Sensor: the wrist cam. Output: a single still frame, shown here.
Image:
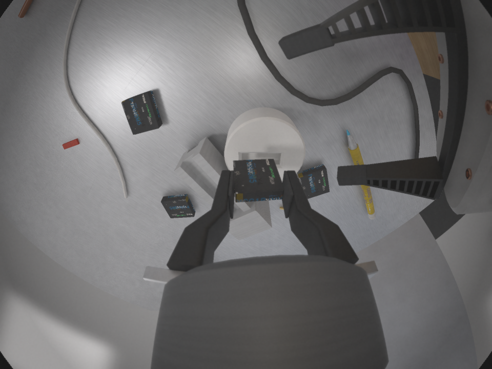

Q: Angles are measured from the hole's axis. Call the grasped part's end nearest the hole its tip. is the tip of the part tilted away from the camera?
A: no
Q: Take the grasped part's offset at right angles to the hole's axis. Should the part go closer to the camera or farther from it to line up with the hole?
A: Farther
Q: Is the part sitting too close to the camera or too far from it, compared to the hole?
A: Too close
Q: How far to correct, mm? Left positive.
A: -5.9 mm
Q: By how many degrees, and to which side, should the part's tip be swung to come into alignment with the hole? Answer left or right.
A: 5 degrees, right
